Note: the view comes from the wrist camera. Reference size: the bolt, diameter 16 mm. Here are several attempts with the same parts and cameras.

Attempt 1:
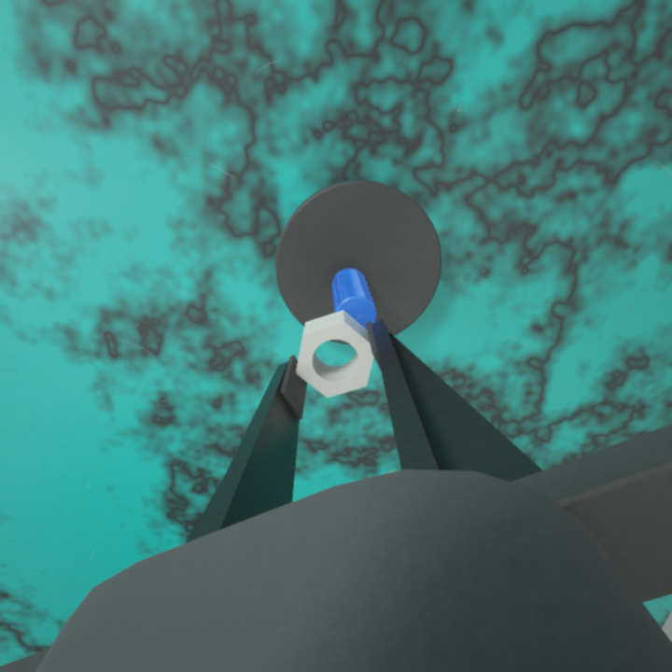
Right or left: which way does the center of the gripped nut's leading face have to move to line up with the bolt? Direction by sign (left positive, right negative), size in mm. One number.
-9.4

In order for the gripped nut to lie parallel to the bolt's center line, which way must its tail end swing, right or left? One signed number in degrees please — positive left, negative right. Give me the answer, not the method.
-1.5

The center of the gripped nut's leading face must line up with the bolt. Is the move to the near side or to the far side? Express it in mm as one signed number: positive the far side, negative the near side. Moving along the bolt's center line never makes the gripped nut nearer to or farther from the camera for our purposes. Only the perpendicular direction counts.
-9.9

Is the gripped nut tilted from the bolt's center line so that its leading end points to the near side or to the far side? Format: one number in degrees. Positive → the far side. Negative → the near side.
4.0
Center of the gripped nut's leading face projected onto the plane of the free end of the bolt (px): (335, 343)
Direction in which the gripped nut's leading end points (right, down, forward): [0.00, -0.35, 0.94]

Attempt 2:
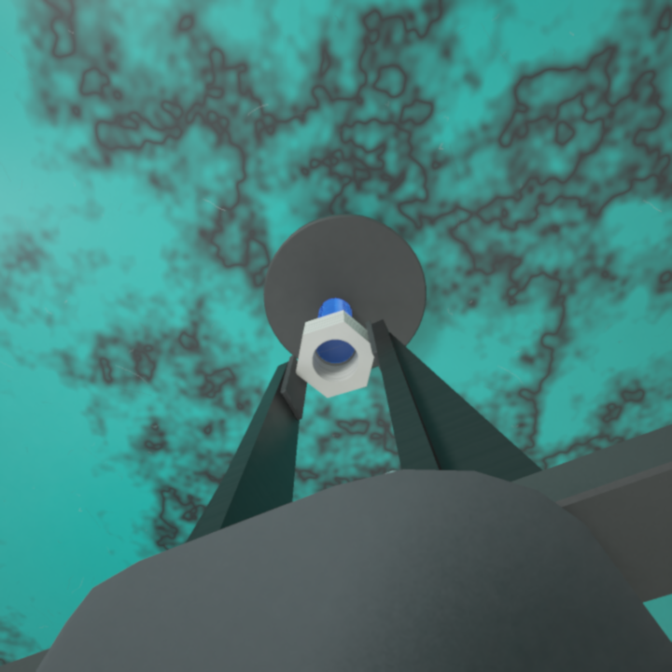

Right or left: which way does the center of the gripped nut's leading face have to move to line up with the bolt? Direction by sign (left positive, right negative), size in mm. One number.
0.0

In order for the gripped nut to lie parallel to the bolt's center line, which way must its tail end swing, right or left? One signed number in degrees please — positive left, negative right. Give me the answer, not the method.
-0.2

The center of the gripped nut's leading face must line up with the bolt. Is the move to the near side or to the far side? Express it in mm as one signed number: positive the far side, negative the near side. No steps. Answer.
0.0

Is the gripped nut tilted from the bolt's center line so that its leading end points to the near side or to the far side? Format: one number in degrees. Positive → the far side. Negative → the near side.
-0.1
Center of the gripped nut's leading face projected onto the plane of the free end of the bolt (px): (335, 345)
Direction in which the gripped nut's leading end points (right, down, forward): [0.00, -0.35, 0.94]

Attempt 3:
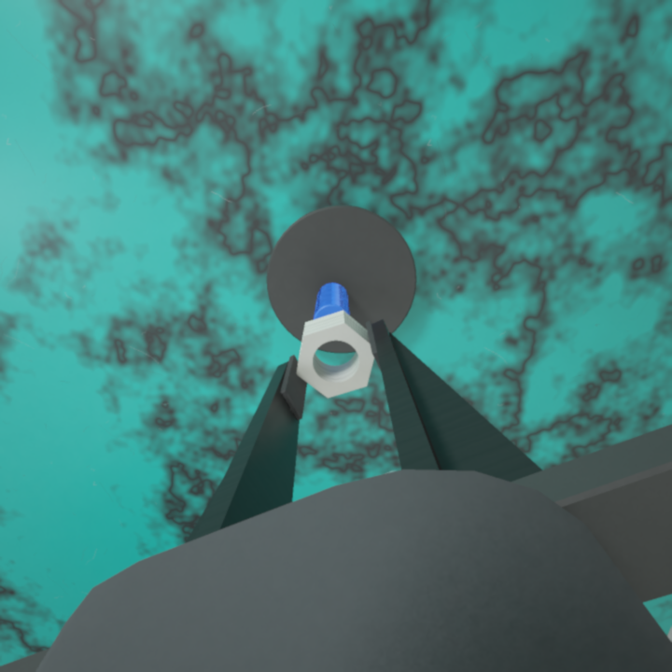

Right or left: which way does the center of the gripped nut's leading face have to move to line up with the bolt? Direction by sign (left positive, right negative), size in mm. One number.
1.6

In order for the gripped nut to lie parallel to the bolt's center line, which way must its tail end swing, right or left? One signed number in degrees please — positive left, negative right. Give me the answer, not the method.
1.0

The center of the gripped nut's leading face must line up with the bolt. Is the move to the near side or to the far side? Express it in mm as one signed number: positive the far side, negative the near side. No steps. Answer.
-2.8

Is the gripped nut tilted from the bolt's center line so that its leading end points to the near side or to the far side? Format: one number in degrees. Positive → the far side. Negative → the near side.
-1.8
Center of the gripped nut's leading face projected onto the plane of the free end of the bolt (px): (335, 328)
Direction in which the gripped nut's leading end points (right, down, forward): [-0.02, -0.38, 0.93]

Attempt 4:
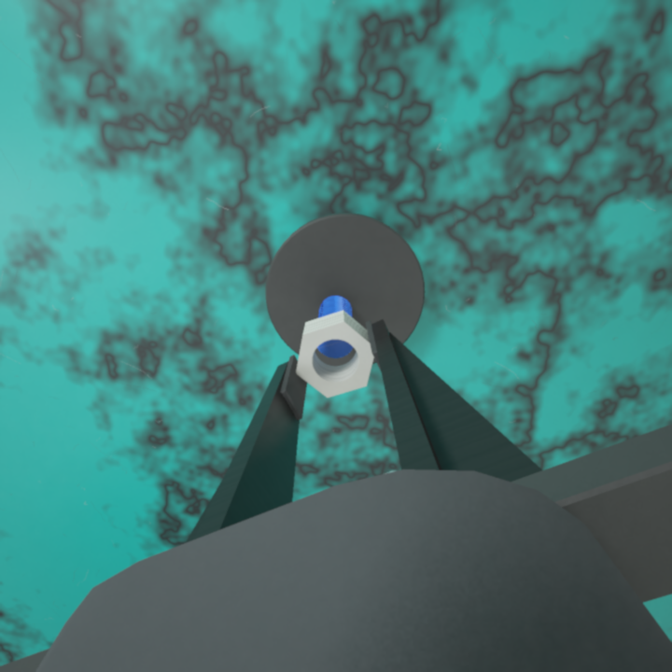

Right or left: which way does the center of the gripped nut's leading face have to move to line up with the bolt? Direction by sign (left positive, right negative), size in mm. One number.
0.0

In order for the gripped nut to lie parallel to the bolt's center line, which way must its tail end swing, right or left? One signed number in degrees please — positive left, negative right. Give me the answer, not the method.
0.0

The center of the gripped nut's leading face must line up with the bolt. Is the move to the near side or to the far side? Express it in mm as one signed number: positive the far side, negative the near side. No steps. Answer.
0.0

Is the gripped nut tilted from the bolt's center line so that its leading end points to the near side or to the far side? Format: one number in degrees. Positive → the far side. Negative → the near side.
0.0
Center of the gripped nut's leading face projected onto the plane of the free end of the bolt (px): (335, 340)
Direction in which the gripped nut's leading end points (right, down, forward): [0.00, -0.35, 0.94]

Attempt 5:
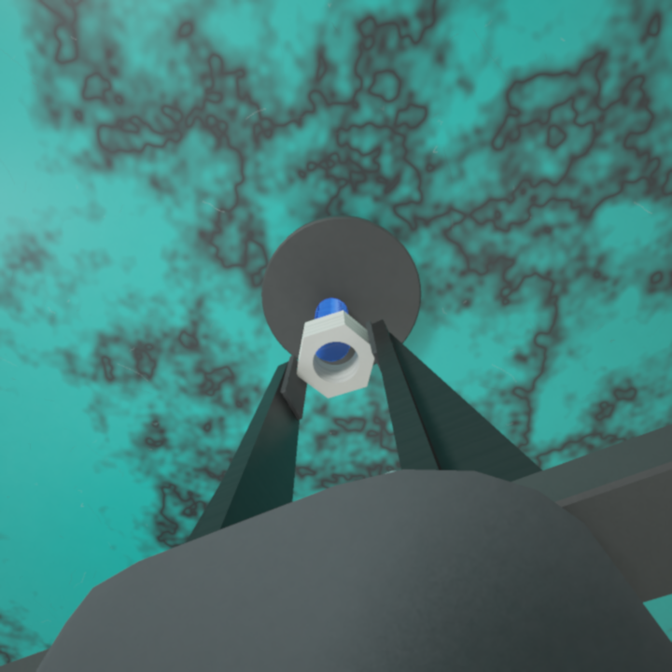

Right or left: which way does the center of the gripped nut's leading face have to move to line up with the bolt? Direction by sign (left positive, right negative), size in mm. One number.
1.7

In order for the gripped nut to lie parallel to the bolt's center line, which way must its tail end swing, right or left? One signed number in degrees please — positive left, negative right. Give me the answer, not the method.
1.4

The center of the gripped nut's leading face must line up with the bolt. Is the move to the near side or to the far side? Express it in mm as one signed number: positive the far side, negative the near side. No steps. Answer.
1.4

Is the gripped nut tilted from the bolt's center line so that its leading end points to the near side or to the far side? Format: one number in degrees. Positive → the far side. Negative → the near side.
-3.6
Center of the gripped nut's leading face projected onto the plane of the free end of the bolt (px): (335, 341)
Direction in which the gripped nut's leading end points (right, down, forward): [-0.02, -0.41, 0.91]

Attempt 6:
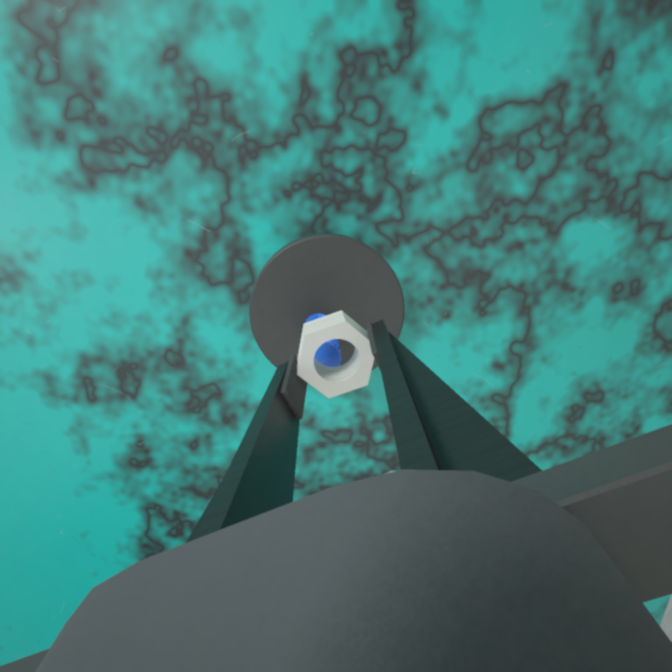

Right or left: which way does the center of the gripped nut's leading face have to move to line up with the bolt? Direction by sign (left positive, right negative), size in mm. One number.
5.2

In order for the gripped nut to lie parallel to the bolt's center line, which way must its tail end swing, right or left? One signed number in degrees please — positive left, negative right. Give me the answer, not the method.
0.7

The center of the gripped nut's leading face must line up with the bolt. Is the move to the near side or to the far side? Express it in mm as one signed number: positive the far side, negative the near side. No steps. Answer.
7.6

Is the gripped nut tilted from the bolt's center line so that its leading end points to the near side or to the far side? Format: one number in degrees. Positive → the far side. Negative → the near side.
0.1
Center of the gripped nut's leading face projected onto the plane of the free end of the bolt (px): (332, 340)
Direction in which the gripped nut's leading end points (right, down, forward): [-0.09, -0.32, 0.94]
